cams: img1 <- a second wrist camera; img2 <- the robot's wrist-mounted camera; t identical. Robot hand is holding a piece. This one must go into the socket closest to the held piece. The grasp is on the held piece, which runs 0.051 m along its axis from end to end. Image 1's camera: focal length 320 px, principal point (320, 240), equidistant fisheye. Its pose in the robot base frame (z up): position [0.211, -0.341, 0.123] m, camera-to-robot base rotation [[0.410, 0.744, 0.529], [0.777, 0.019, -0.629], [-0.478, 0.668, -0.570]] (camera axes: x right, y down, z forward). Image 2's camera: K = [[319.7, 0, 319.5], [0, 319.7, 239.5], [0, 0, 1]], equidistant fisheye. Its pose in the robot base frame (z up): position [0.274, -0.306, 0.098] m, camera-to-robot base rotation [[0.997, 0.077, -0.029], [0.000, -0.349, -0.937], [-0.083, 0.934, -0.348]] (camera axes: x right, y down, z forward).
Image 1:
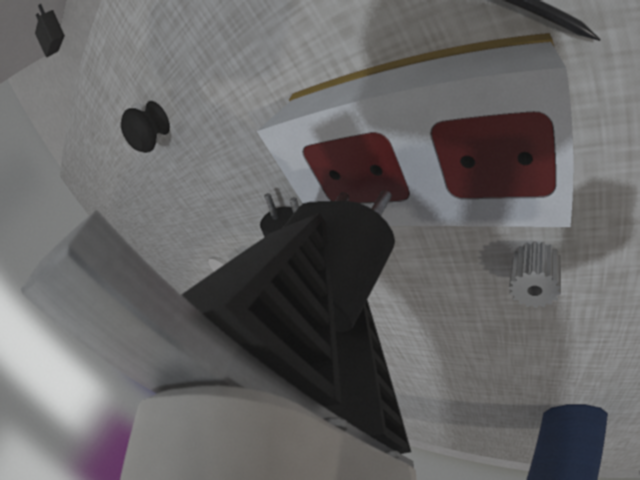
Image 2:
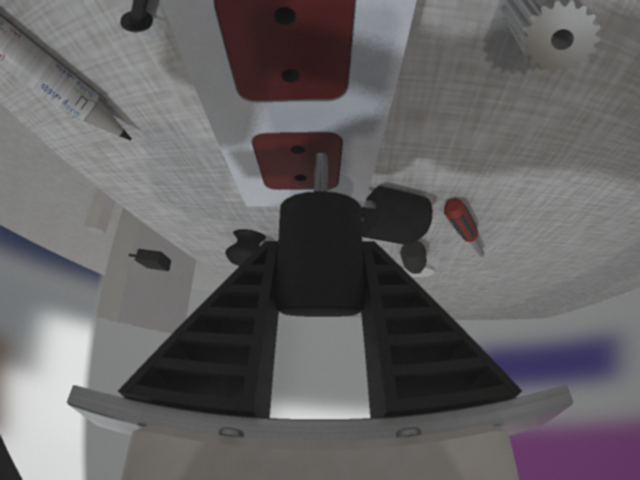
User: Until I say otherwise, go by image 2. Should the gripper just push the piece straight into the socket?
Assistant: No. Swing the piece's tail end 3° toward the viewer, pivoting on its leading end. Shift the piece 8.0 mm to the left and 3.0 mm away from the viewer. Then slide it straight in.
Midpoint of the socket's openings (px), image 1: (354, 172)
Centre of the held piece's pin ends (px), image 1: (365, 194)
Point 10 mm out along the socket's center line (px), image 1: (344, 189)
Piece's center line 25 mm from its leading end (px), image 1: (335, 241)
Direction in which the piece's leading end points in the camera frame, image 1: [0.49, -0.72, 0.49]
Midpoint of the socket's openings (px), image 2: (299, 164)
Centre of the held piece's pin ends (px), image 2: (320, 168)
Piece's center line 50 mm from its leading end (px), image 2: (319, 309)
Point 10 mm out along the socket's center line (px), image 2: (298, 187)
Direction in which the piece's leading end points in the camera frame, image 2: [0.01, -0.96, 0.30]
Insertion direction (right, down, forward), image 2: [0.00, -0.94, 0.35]
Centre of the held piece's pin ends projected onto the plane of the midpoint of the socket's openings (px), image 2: (320, 160)
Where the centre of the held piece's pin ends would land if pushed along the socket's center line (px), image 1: (368, 188)
